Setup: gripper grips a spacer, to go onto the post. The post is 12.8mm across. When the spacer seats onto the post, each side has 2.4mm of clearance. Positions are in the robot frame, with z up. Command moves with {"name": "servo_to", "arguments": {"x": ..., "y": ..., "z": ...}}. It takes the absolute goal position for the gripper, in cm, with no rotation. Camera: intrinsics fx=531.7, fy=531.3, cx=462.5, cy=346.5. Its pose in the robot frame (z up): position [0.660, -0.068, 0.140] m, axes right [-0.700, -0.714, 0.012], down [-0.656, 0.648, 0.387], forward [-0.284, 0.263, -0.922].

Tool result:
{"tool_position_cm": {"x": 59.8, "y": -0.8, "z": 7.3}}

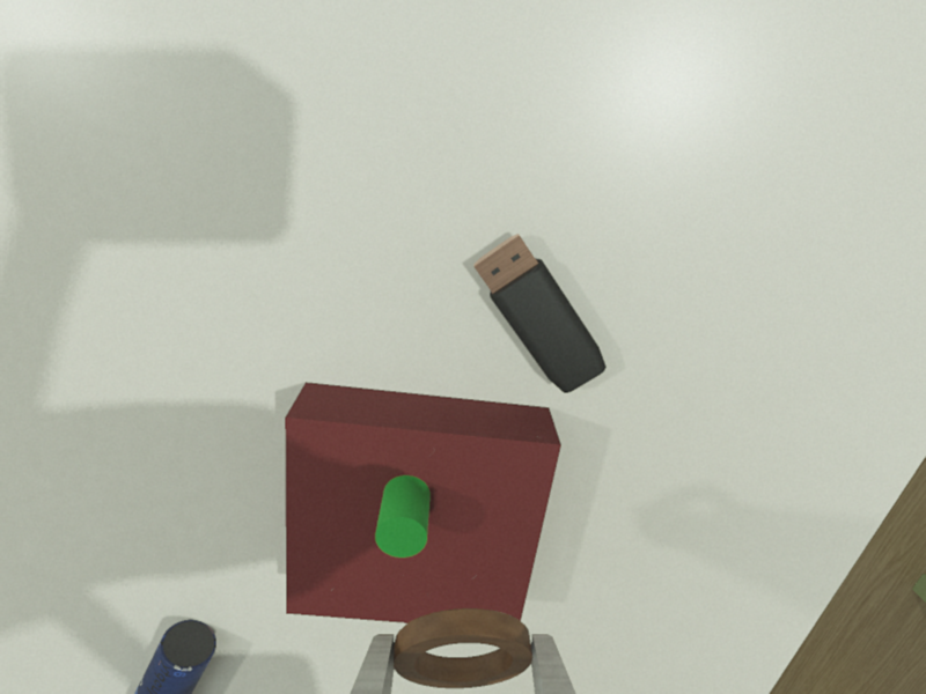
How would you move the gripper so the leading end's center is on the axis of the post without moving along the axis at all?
{"name": "servo_to", "arguments": {"x": 60.3, "y": 0.8, "z": 7.3}}
